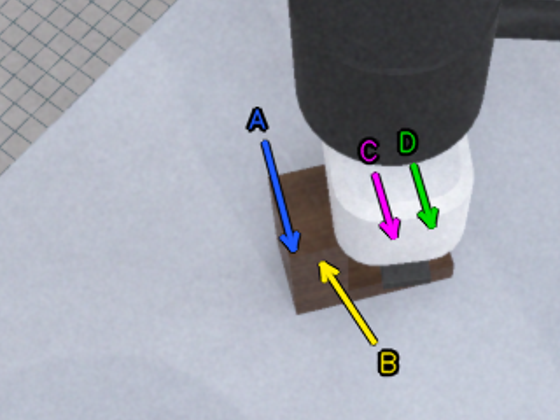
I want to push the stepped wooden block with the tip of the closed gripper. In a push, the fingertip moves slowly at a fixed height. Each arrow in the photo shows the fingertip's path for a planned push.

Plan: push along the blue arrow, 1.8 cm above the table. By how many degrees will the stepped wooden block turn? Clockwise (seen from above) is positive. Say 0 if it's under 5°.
-41
